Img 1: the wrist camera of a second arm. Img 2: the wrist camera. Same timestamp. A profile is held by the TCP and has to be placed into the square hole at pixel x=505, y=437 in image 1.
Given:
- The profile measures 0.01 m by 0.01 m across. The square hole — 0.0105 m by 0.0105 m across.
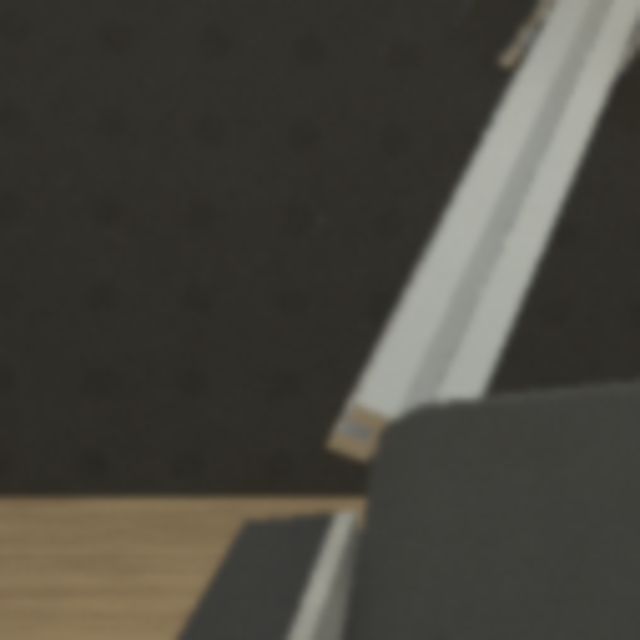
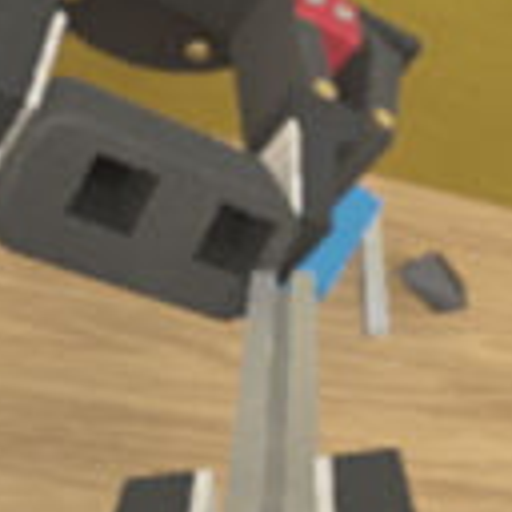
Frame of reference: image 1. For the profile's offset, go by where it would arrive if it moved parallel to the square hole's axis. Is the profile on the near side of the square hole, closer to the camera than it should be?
No
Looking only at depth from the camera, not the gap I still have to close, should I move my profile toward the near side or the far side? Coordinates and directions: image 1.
Toward the near side.
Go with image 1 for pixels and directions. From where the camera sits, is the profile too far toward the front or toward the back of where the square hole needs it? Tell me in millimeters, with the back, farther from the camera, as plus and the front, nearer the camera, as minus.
+7.9 mm
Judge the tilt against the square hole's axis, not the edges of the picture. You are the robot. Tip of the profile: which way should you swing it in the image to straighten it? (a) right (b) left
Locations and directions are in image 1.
a
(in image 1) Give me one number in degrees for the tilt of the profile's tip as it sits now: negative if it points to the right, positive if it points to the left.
+15°
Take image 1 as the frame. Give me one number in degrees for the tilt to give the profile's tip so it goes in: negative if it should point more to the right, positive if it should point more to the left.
-15°
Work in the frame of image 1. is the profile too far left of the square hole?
yes
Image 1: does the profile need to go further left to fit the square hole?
no
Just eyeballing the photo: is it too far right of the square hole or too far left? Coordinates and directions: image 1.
It's too far left.
